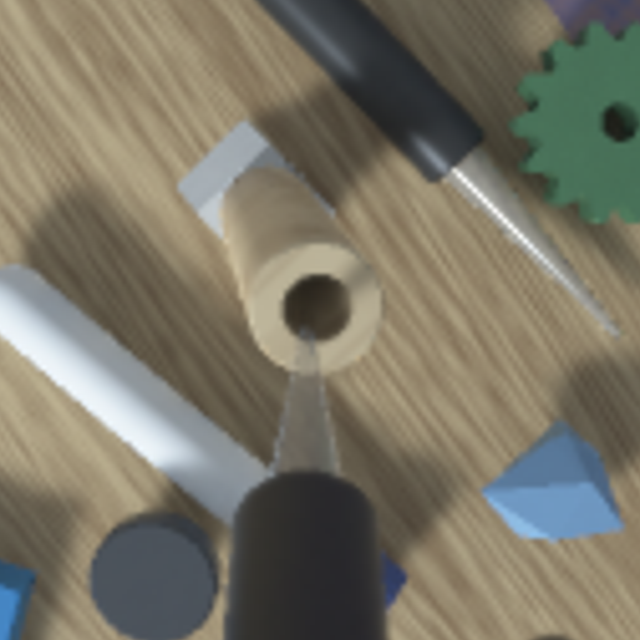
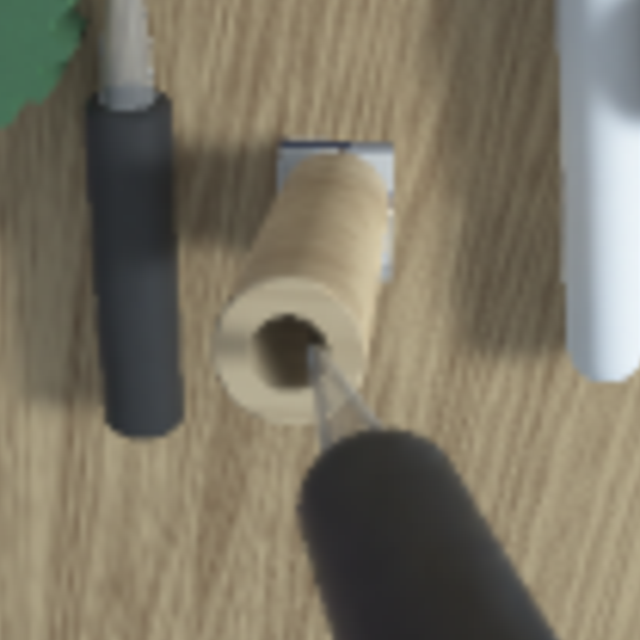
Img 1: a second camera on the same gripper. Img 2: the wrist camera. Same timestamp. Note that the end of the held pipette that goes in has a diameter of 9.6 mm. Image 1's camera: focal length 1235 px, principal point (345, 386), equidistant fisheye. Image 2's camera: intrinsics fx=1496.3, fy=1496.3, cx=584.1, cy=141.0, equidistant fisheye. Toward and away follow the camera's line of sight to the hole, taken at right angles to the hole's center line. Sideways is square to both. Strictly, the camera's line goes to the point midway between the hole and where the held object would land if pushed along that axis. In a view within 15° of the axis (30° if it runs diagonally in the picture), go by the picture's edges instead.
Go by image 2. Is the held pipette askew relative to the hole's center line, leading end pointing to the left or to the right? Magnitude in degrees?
11° left
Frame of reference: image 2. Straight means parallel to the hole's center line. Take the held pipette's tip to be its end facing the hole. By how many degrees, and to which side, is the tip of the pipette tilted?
11° to the left
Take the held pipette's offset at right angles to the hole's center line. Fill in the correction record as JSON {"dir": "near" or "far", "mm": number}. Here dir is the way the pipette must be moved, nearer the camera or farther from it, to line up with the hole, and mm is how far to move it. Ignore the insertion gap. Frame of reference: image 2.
{"dir": "far", "mm": 1.9}
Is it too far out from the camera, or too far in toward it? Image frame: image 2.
Too far in toward the camera, 1.9 mm.
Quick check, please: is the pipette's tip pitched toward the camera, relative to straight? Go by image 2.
No
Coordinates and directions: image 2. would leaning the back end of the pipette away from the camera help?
yes
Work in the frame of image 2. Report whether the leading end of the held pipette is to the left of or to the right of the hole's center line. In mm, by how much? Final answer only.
3.0 mm right
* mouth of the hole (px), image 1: (317, 308)
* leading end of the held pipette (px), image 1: (306, 333)
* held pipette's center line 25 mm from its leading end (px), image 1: (306, 421)
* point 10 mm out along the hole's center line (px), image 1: (326, 327)
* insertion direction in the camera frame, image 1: [-0.15, -0.31, 0.94]
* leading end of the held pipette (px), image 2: (315, 350)
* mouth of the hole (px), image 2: (288, 353)
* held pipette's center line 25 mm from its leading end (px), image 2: (343, 419)
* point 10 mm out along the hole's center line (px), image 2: (280, 381)
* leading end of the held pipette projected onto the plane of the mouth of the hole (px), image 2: (316, 346)
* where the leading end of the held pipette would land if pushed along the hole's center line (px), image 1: (304, 330)
